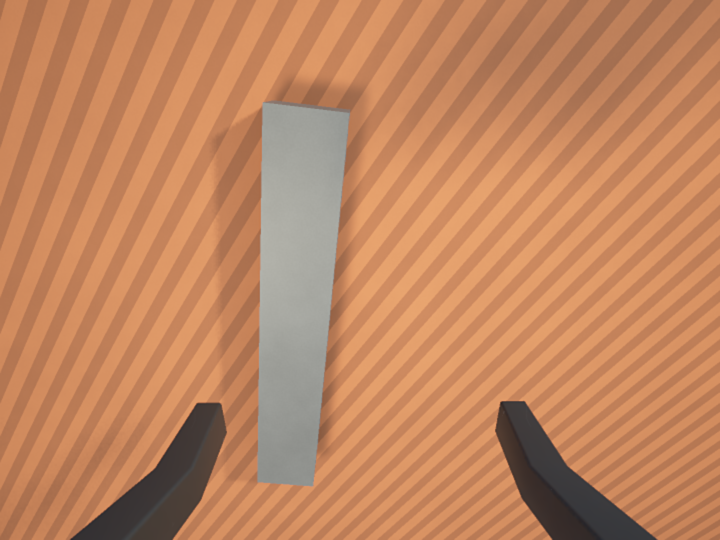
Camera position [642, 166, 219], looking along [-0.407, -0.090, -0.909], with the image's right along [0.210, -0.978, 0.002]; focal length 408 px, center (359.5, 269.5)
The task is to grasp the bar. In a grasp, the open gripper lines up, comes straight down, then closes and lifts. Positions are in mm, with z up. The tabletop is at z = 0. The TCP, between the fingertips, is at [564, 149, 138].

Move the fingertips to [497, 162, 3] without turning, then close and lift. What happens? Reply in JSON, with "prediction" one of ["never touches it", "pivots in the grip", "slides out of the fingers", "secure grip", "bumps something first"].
{"prediction": "secure grip"}

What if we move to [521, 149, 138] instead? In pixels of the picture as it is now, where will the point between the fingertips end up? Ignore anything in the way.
[331, 521]

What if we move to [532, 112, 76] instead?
[426, 379]

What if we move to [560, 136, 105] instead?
[396, 360]

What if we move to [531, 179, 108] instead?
[259, 410]

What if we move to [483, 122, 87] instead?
[381, 474]

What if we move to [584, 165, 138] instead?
[312, 345]

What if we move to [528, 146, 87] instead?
[348, 391]

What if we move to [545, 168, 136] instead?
[282, 451]
